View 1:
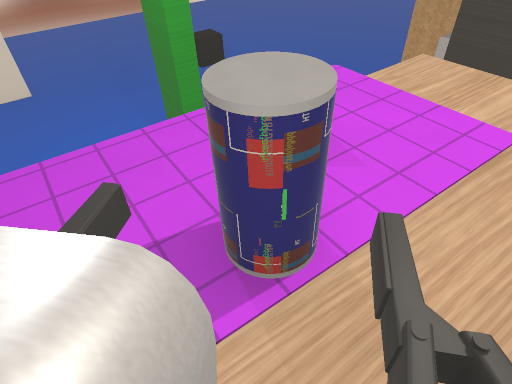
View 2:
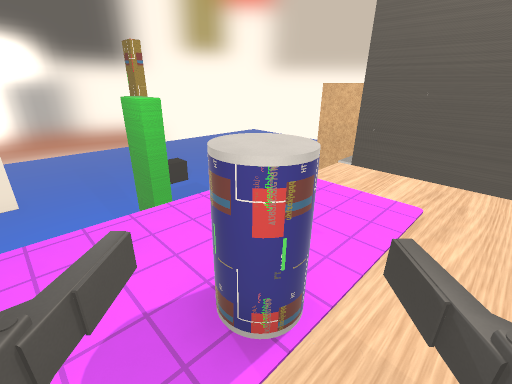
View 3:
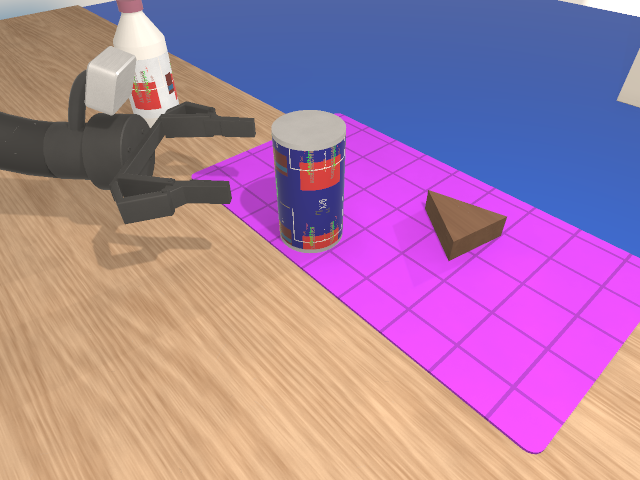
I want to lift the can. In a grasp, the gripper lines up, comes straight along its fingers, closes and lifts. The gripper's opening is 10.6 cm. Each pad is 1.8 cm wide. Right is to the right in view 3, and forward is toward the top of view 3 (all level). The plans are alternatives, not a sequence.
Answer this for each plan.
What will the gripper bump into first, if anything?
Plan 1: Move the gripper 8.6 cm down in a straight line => The table
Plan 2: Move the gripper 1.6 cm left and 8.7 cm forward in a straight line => Nothing
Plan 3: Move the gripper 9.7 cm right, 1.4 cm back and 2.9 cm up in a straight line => Nothing
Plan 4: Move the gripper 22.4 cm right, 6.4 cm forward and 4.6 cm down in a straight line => The can
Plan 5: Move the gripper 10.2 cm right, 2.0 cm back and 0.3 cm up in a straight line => Nothing
